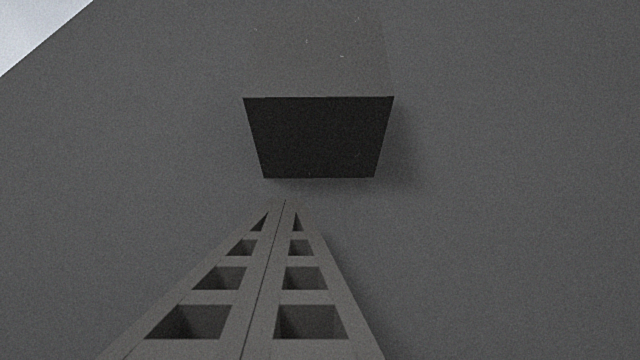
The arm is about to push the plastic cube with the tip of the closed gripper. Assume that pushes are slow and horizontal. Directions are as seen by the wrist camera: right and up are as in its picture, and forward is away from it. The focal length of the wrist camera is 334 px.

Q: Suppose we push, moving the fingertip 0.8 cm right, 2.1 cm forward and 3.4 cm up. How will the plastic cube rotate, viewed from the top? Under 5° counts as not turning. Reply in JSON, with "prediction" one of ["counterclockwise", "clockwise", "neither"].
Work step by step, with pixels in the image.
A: The push goes from (287, 224) to (315, 125).
In the image, it goes mostly up.
The center of mass is at (318, 98). Projected to the push's height, it's at (318, 112).
The push's line passes through the center of mass.
Pushing up, through the center of mass, slides it with almost no turn.
Answer: {"prediction": "neither"}
